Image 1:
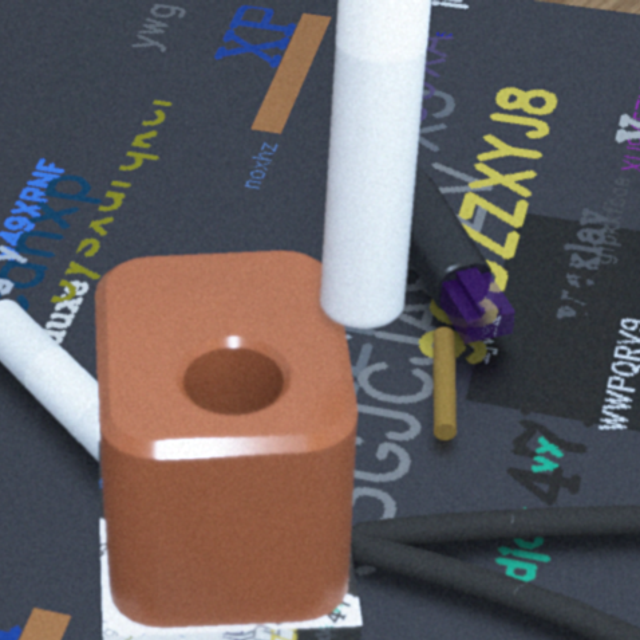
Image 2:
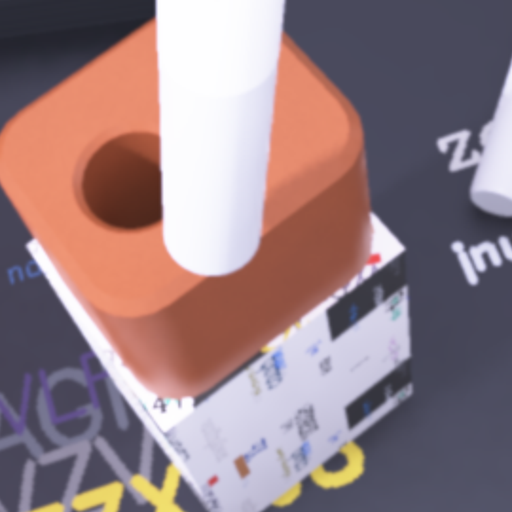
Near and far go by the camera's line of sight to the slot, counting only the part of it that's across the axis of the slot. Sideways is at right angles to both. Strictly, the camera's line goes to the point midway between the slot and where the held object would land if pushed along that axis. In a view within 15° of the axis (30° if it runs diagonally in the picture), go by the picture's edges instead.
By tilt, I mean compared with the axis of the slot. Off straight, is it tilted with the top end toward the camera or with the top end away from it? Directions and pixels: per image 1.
Top away

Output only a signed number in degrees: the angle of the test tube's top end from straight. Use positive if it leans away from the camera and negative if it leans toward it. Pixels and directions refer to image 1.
9

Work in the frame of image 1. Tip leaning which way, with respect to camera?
Toward the camera.

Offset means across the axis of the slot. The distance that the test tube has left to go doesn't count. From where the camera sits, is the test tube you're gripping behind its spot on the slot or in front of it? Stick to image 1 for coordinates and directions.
Behind

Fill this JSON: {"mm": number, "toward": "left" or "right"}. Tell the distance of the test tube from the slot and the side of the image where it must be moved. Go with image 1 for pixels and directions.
{"mm": 18.2, "toward": "left"}
